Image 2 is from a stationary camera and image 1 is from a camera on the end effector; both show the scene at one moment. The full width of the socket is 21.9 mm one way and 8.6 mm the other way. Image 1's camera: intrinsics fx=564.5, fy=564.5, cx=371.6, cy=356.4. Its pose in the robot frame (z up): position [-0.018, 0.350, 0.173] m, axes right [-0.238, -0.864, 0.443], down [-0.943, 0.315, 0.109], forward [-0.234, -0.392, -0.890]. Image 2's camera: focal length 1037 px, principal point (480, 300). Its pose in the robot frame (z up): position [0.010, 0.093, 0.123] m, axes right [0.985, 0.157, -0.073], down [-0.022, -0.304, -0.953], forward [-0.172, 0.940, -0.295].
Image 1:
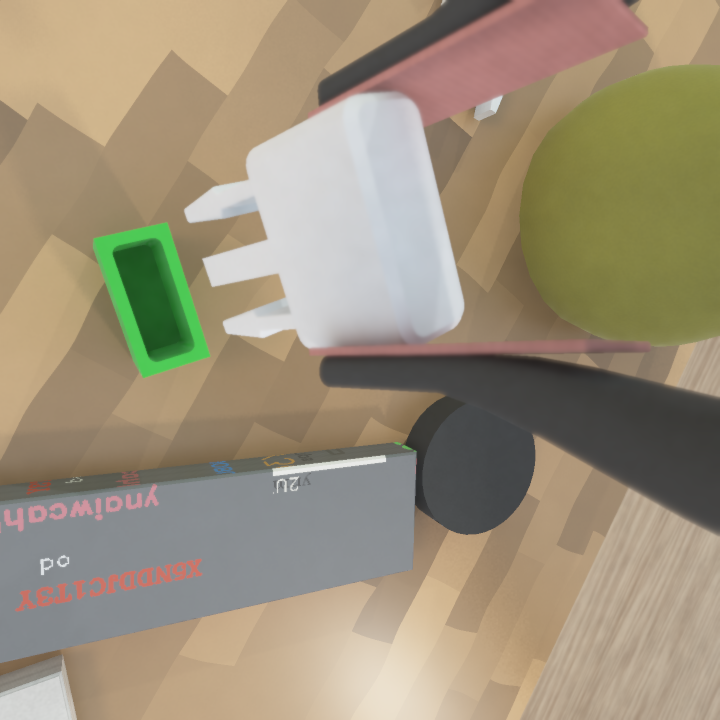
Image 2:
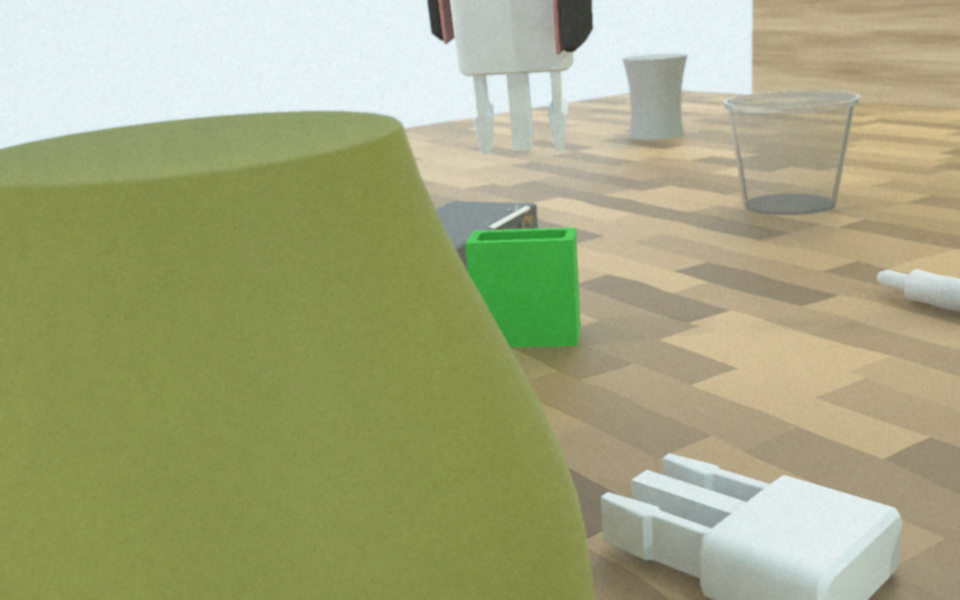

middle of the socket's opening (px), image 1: (155, 300)
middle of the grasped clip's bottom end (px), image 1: (228, 266)
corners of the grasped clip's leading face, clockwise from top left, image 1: (183, 208), (230, 199), (268, 318), (226, 334)
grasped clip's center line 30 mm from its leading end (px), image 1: (359, 233)
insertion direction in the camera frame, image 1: [-0.44, -0.11, 0.89]
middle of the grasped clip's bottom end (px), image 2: (523, 144)
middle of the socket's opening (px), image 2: (521, 235)
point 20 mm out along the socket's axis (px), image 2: (516, 154)
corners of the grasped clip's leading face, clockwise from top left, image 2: (484, 139), (565, 135), (564, 151), (481, 154)
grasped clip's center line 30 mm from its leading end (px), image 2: (512, 18)
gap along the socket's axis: 23.8 mm
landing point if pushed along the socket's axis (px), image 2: (529, 244)
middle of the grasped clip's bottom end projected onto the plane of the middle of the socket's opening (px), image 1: (201, 270)
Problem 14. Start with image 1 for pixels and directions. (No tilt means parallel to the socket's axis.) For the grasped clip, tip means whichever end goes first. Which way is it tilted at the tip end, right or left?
left
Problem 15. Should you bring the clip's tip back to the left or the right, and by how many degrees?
The right, 17°
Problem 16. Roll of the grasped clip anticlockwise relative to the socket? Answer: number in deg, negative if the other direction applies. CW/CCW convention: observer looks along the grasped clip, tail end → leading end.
1
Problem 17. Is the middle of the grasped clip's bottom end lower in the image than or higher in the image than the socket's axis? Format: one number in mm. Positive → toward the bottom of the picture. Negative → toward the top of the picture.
-5.5
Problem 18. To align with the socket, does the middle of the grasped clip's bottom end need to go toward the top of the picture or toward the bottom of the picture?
down
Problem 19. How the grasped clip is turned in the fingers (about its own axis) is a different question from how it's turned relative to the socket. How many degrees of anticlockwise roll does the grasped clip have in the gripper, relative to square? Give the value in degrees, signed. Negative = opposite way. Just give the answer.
21
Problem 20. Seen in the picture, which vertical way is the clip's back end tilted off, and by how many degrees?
Up, 5°
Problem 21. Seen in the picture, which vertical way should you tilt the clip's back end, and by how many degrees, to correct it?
Down, 5°
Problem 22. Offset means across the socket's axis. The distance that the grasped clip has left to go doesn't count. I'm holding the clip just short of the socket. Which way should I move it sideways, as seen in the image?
Left.
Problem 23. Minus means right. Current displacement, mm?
-8.4 mm
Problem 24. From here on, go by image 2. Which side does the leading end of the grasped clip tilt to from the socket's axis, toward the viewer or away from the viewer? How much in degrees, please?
away, 18°
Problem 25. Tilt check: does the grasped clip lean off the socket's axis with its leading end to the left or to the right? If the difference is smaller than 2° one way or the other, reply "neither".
neither
